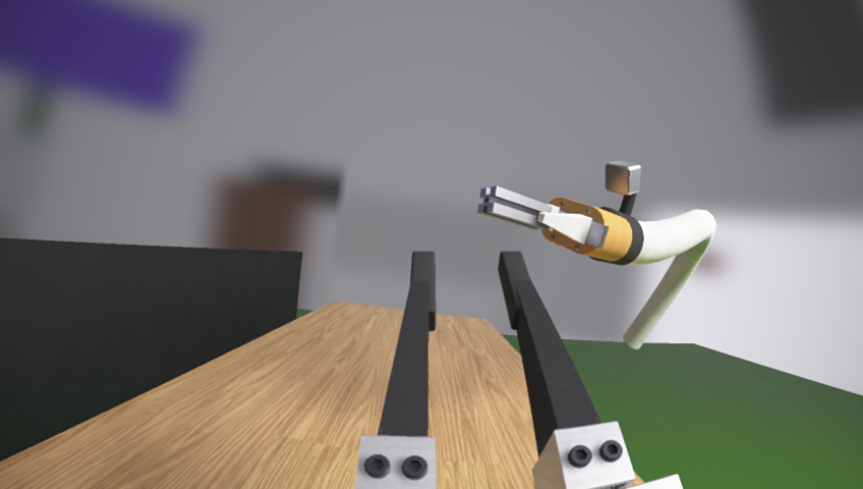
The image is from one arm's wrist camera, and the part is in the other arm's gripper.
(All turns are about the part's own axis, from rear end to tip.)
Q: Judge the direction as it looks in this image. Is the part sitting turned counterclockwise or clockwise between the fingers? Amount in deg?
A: 15.4° counterclockwise
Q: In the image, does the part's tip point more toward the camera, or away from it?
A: Toward
